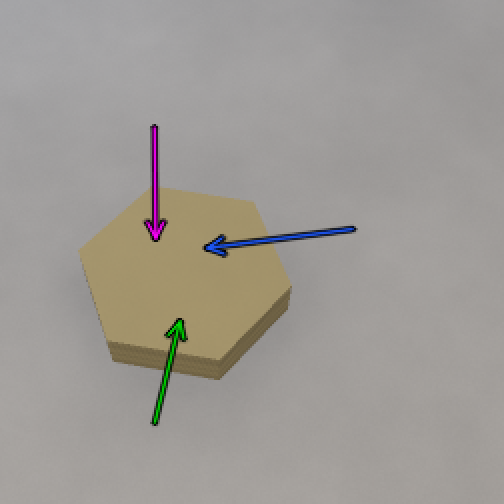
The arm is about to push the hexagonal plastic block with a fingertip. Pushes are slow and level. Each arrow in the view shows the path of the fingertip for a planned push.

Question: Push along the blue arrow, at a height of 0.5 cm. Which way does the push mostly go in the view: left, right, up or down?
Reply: left

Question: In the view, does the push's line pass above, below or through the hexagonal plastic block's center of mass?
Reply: Above it

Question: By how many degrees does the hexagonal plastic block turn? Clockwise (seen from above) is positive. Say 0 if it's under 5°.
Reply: -10
